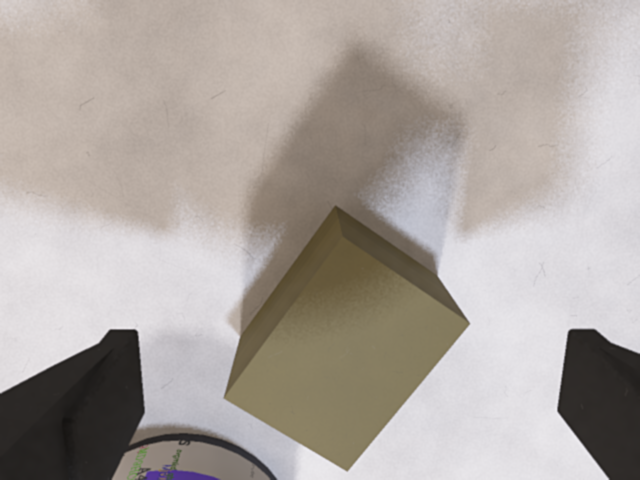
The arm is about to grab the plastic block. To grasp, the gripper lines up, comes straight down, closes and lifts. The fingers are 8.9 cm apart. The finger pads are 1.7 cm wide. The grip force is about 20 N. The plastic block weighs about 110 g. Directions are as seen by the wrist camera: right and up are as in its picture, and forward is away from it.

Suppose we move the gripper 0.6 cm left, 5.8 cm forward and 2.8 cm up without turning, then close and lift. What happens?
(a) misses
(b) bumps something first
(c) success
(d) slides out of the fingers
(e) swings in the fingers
d
